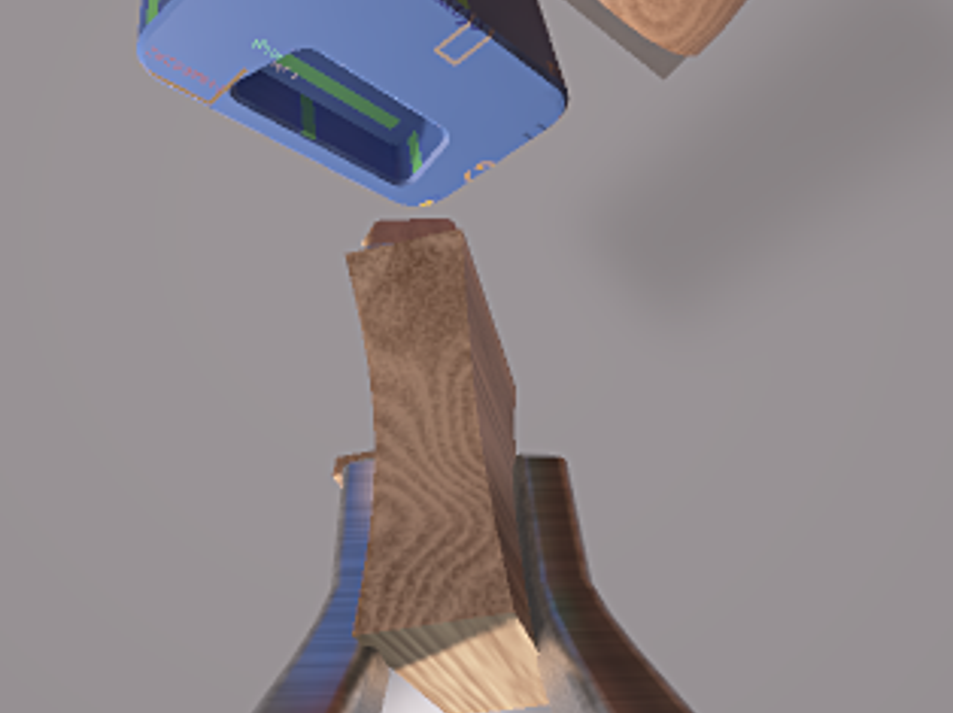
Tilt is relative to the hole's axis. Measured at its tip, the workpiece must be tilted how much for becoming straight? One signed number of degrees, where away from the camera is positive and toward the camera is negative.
-5°

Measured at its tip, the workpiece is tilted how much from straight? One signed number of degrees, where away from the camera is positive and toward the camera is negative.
+5°

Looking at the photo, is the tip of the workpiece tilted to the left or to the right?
To the right.

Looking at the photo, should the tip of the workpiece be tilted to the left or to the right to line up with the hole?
To the left.

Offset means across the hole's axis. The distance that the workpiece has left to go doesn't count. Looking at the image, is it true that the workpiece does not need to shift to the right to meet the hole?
Yes

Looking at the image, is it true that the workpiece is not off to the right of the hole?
No

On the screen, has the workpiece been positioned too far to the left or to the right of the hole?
It has been positioned too far to the right.

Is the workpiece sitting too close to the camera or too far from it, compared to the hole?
Too far

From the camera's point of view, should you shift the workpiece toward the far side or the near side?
The near side

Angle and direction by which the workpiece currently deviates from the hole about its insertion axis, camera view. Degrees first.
30° clockwise

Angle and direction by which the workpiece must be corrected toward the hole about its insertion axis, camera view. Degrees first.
30° counterclockwise
